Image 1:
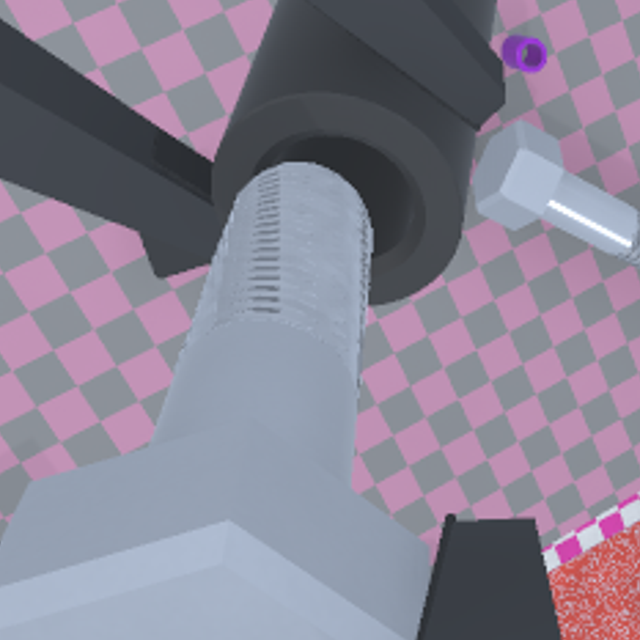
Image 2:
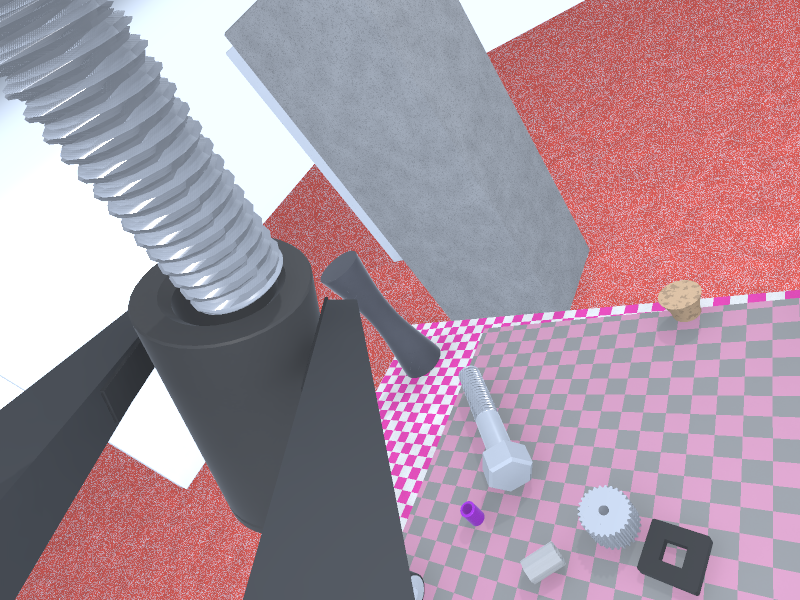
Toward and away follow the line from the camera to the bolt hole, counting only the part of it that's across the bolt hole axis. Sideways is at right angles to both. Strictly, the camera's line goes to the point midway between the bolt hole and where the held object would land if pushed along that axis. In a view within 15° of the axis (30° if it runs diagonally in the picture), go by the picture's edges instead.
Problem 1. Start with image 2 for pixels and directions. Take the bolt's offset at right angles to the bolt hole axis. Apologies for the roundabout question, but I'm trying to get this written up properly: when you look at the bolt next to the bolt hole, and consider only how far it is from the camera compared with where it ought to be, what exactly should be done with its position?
Move it farther from the camera
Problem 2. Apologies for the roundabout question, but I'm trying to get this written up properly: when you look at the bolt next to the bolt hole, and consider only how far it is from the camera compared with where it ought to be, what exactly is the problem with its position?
It's too close to the camera
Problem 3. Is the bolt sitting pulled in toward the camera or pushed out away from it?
Pulled in toward the camera, 4.0 mm.
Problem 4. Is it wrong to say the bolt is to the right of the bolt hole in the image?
No
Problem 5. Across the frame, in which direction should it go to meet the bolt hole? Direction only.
left
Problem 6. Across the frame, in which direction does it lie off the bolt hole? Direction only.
right
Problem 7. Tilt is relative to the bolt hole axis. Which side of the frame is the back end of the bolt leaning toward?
Left
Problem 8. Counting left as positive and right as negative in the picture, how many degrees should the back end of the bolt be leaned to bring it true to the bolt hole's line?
-17°
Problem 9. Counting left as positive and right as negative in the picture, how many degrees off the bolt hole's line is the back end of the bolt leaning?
17°
